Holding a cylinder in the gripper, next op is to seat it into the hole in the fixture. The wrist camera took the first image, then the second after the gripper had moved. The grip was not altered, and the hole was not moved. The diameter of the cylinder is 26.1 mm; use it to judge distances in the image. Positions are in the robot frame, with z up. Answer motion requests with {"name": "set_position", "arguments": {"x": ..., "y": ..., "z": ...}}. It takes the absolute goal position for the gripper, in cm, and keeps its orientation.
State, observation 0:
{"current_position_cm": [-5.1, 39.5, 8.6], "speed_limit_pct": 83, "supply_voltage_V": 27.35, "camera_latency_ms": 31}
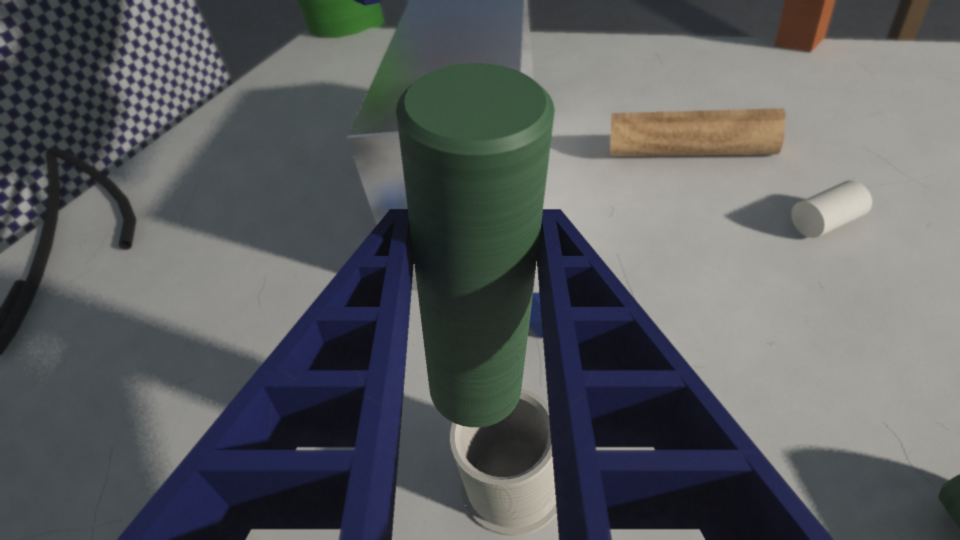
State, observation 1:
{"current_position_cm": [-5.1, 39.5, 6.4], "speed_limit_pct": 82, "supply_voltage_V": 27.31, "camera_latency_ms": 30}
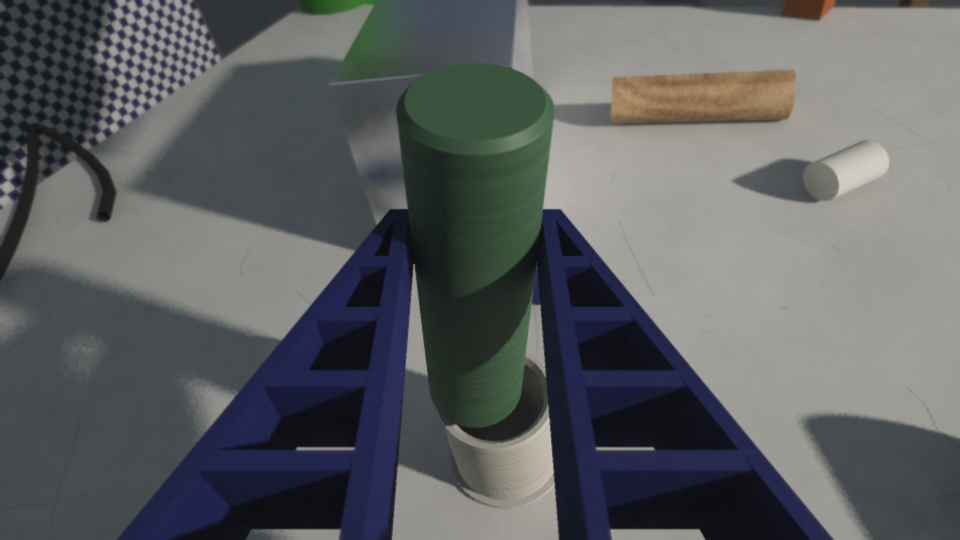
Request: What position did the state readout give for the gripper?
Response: [-5.1, 39.5, 6.4]

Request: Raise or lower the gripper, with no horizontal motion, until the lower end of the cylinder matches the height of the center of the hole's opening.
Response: {"name": "set_position", "arguments": {"x": -5.1, "y": 39.5, "z": 6.0}}

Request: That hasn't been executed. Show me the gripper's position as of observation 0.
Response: [-5.1, 39.5, 8.6]

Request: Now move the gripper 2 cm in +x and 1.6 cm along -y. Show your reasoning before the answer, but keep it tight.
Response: Now at [-5.1, 39.5, 6.4]
Move by [2.0, -1.6, 0.0]
x: -5.1 + 2.0 = -3.1
y: 39.5 - 1.6 = 37.9
z: 6.4 + 0.0 = 6.4
Final answer: {"name": "set_position", "arguments": {"x": -3.1, "y": 37.9, "z": 6.4}}
